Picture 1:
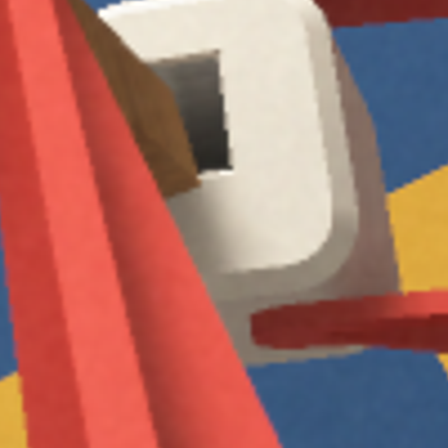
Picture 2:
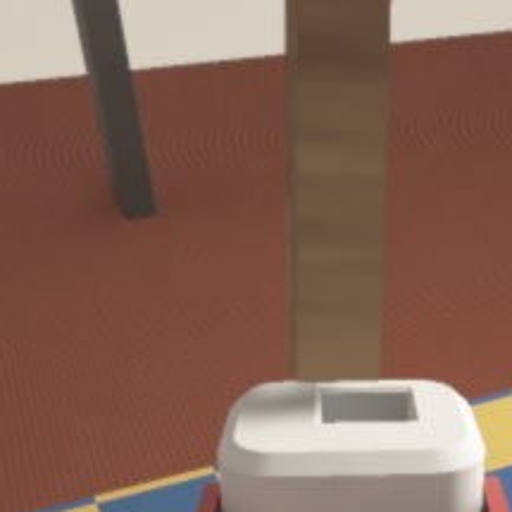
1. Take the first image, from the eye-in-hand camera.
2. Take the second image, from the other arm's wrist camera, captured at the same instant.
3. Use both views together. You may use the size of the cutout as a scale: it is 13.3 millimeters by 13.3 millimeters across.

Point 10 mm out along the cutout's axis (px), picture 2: (365, 337)
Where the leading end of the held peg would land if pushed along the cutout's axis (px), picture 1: (147, 165)
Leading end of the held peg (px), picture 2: (331, 372)
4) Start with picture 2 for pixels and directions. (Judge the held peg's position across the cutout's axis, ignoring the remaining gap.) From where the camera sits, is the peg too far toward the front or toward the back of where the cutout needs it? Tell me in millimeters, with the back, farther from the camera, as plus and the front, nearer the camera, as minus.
+3 mm
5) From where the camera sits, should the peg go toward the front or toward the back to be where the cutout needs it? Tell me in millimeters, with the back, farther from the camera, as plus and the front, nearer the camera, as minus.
-3 mm
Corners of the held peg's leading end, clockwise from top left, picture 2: (285, 363), (360, 362), (379, 381), (298, 383)
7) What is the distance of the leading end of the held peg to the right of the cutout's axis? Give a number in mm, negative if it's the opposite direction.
-5
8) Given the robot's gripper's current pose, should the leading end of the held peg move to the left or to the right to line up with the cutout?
Right
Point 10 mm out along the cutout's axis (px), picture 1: (145, 93)
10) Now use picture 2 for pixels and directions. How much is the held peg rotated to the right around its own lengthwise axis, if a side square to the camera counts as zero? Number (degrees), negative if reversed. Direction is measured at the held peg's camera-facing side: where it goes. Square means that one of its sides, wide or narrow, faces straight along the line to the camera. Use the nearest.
11
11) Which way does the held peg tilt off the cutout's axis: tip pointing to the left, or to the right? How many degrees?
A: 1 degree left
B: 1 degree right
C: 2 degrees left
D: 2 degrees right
C
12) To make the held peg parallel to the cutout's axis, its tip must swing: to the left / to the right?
Right
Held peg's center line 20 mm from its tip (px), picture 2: (333, 232)
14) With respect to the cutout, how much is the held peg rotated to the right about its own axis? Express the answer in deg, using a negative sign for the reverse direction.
12
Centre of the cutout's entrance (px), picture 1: (166, 119)
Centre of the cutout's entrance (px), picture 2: (365, 403)
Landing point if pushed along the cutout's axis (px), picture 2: (331, 397)
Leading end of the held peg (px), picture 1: (139, 155)
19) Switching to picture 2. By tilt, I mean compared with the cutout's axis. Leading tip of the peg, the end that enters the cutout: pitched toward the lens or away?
Toward the lens
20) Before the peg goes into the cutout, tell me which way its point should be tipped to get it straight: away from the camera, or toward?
Away
